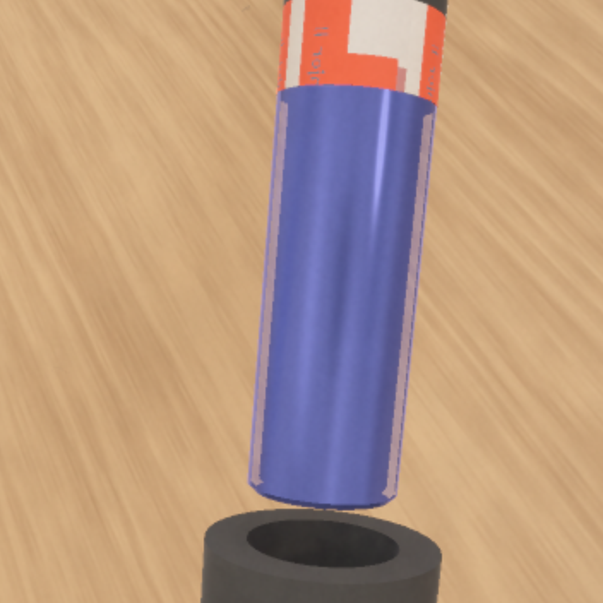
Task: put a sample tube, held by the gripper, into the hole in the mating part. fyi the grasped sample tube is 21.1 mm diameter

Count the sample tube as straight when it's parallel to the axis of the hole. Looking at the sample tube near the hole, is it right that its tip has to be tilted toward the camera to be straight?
No

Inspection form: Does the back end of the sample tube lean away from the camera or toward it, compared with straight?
The back end leans 2° away from the camera.

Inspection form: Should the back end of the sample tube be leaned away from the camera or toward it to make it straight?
The back end should be leaned 2° toward the camera.

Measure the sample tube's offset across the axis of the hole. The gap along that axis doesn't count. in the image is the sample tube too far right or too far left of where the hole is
too far left

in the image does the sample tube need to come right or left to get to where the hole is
right

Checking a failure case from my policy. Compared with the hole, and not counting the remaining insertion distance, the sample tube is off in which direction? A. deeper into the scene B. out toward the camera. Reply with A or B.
B

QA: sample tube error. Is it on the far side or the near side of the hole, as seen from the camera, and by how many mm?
Near side, 2 mm

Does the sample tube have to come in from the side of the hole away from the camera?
No
